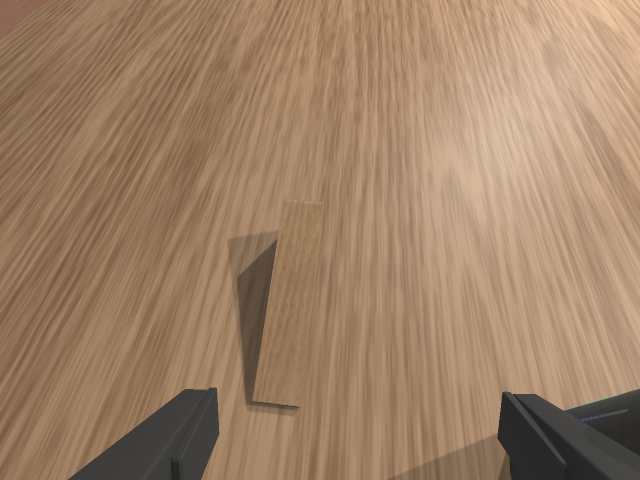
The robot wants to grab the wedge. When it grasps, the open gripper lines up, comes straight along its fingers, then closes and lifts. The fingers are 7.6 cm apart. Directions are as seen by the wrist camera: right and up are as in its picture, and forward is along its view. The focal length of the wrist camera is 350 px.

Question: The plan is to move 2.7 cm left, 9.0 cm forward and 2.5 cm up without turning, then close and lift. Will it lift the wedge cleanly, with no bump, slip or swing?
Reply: No.
